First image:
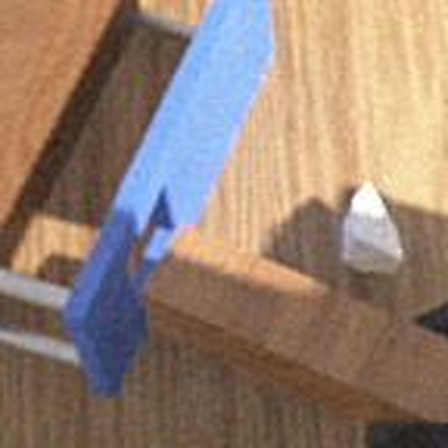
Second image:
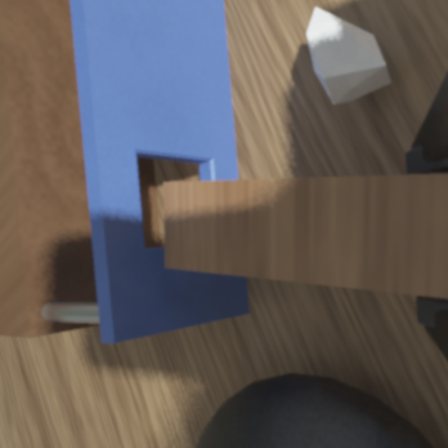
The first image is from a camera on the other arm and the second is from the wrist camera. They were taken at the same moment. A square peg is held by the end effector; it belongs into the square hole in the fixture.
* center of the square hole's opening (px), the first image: (153, 248)
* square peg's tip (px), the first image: (165, 276)
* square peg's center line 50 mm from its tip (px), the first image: (366, 365)
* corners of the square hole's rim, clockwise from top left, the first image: (165, 183), (177, 233), (141, 310), (127, 264)
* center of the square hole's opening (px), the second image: (181, 201)
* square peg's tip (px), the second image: (197, 224)
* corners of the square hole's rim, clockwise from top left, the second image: (138, 152), (211, 160), (218, 243), (146, 247)
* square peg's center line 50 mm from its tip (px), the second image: (384, 231)
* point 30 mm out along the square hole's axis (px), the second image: (273, 185)
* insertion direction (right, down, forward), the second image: [-0.82, 0.05, 0.57]
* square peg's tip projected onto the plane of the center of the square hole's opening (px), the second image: (182, 226)
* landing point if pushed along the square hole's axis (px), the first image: (142, 269)

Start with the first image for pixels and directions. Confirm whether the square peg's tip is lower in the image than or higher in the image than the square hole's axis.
lower

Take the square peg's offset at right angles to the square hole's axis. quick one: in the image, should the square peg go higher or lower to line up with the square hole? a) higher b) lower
a

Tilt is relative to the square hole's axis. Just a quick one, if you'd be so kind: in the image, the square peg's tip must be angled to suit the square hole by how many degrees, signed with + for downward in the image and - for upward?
+6°

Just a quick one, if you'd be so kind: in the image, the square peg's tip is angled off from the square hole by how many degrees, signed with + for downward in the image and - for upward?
-6°

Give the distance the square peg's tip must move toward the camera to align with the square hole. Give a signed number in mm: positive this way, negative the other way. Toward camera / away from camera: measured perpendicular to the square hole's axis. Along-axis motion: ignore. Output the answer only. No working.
-3

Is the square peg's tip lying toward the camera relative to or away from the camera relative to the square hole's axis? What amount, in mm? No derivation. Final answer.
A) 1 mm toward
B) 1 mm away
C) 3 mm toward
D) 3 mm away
C

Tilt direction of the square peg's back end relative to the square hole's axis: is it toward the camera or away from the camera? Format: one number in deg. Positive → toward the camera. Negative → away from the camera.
1

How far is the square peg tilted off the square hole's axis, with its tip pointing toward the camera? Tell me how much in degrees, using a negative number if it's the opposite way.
-1
